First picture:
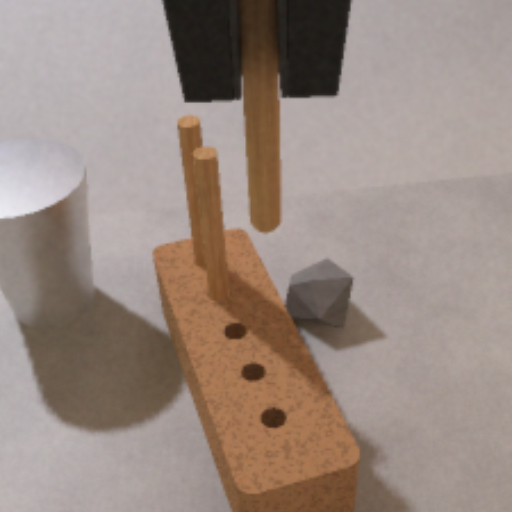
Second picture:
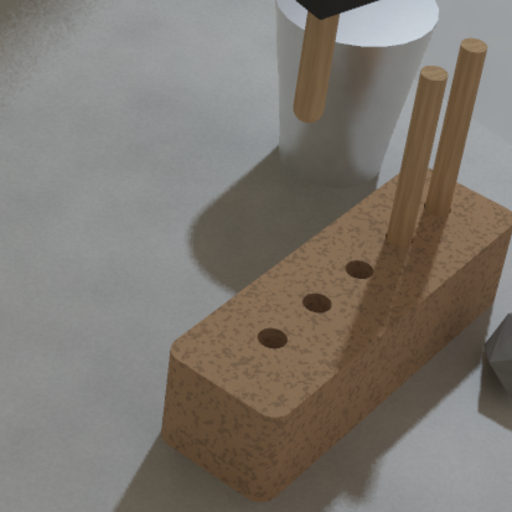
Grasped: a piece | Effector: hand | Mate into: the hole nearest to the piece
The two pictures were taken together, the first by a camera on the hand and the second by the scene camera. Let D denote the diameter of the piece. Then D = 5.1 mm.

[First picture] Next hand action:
It's lined up and straight, so slide it straight in.

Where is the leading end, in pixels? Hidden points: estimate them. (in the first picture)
(266,229)

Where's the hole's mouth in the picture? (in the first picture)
(273,417)

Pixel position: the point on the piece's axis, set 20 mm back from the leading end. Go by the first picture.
(261,115)

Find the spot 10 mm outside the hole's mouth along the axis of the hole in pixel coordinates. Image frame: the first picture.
(272,386)

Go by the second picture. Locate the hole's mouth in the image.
(272,338)

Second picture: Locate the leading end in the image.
(306,120)

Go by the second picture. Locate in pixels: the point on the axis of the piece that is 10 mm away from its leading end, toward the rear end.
(314,69)

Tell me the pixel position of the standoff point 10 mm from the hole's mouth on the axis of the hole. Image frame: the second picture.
(279,296)

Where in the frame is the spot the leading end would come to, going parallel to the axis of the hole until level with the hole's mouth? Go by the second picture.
(271,338)

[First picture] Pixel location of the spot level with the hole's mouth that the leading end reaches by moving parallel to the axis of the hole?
(273,418)

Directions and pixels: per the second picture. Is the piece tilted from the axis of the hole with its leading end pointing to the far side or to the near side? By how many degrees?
0.0°
